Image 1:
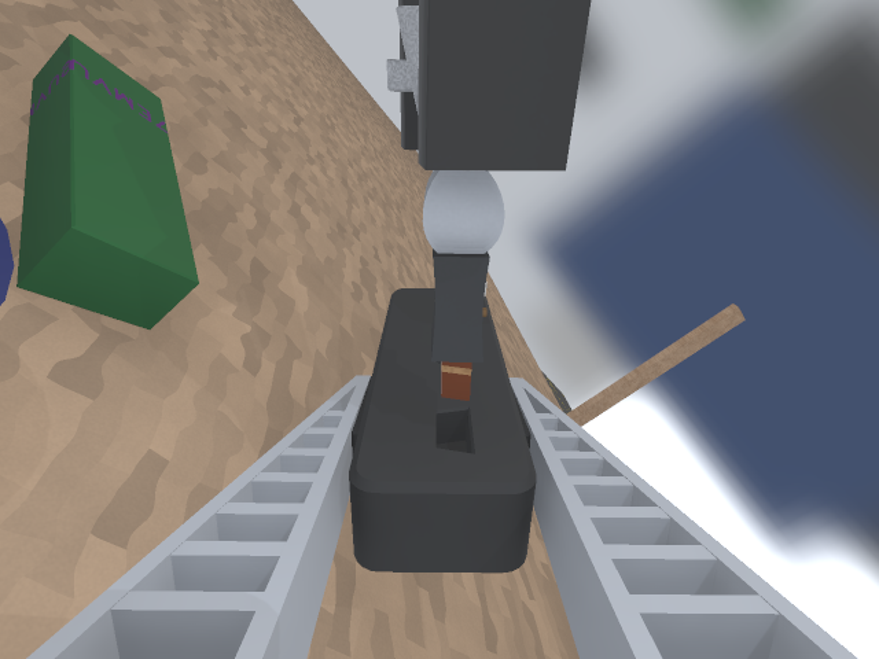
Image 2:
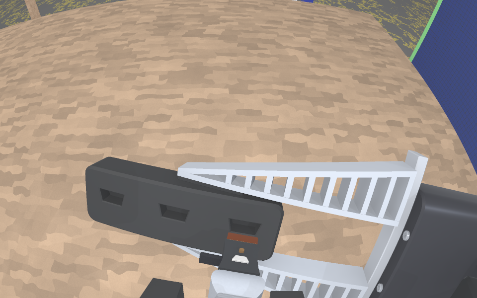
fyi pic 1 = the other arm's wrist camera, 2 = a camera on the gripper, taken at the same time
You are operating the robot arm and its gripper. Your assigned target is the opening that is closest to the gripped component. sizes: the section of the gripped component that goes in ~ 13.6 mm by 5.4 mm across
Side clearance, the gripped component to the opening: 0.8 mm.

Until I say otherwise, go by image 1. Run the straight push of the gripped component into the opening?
Yes. It's lined up and straight, so push it straight in.
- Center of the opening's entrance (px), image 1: (452, 428)
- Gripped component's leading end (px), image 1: (454, 383)
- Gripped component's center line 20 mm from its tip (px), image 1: (457, 288)
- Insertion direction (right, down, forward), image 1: [-0.02, 0.92, 0.40]
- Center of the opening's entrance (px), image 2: (244, 228)
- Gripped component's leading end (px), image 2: (242, 239)
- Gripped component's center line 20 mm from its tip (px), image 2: (238, 266)
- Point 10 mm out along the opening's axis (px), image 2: (242, 238)
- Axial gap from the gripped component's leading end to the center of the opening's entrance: 10.4 mm
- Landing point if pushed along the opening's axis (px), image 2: (243, 228)
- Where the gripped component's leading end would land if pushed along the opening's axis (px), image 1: (452, 427)
